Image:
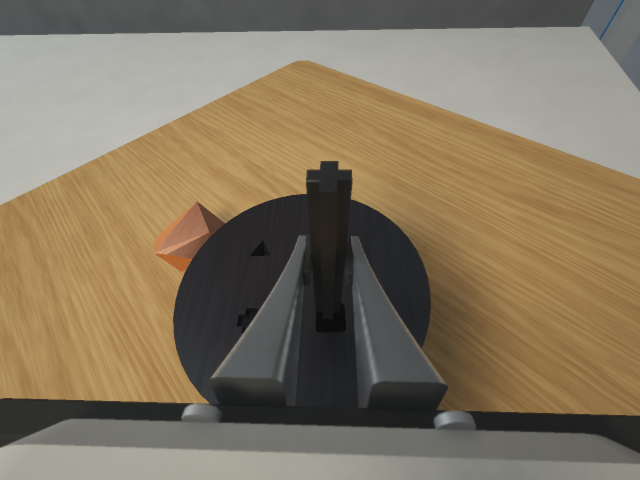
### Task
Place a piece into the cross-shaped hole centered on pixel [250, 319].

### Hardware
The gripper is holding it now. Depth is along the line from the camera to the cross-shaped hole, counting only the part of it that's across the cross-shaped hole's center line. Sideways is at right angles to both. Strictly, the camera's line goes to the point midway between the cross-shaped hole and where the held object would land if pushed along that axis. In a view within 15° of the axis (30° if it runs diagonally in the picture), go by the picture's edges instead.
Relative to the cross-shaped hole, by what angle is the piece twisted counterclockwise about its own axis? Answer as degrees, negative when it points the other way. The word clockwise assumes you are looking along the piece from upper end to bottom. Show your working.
Across its bottom, its midline runs from (315, 307) to (339, 308)
Matched to the cross-shaped hole, that would run from (315, 307) to (339, 307)
So it's rolled about 1° clockwise
Answer: -1

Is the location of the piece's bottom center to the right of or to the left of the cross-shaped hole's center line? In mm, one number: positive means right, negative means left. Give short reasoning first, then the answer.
Bottom at (327, 307), cross-shaped hole at (250, 319)
Gap along the axis ≈ 8.0 mm
Pushed straight in, it lands at (329, 315)
Its miss has a component of 73.4 px right
Scale that way ≈ 2.38 px/mm
Offset = 73.4 / 2.38 = 30.8 mm
Answer: 30.8

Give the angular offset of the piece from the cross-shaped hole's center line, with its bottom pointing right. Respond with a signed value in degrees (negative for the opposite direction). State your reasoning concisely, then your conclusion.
Bottom at (327, 307)
50 mm back along its center line: (328, 231)
If it were straight, that would be at (315, 230)
The difference has a component of 11.3 px right
At about 3.68 px/mm, that's 11.3 / 3.68 = 3.1 mm
Its upper end leans asin(3.1 / 50) = 4° that way, so its bottom points left
Answer: -4

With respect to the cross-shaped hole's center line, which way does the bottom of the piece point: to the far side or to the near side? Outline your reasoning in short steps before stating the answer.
Bottom at (327, 307)
50 mm back along its center line: (328, 231)
If it were straight, that would be at (315, 230)
The difference has a component of 5.8 px to the near side
At about 3.05 px/mm, that's 5.8 / 3.05 = 1.9 mm
Its upper end leans asin(1.9 / 50) = 2° that way, so its bottom points to the far side
Answer: far side
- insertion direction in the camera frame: [0.09, 0.60, 0.80]
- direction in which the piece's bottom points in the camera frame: [0.02, 0.60, 0.80]
